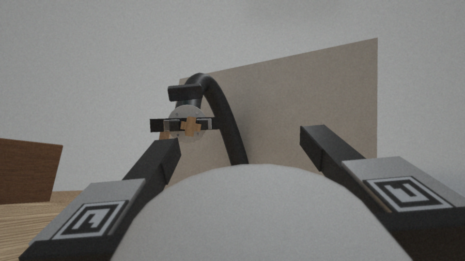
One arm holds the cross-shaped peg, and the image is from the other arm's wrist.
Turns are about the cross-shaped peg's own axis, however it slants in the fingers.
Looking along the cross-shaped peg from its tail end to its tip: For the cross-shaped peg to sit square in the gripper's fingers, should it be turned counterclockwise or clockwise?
Clockwise

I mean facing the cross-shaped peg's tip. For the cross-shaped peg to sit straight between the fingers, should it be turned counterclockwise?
Yes

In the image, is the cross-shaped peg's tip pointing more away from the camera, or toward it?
Toward

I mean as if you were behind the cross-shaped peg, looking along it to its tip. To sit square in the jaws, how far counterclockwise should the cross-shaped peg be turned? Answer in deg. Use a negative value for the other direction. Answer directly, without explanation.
-11
